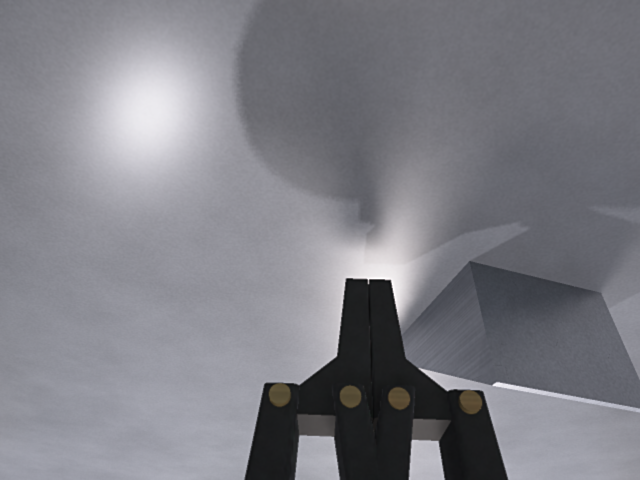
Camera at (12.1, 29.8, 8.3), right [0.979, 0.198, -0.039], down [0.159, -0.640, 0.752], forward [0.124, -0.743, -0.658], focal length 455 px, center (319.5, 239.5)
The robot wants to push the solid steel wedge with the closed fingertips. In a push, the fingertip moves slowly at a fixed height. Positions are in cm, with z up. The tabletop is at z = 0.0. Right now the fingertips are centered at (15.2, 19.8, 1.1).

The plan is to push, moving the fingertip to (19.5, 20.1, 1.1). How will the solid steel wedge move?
It slides, and turns clockwise by about 35° (seen from above).

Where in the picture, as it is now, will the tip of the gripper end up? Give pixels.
(516, 310)

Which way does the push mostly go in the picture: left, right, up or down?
right

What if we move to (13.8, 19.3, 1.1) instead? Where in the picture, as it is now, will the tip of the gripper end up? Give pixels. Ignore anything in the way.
(315, 296)

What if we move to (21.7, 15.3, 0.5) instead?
(500, 373)

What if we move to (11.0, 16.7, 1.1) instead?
(210, 329)
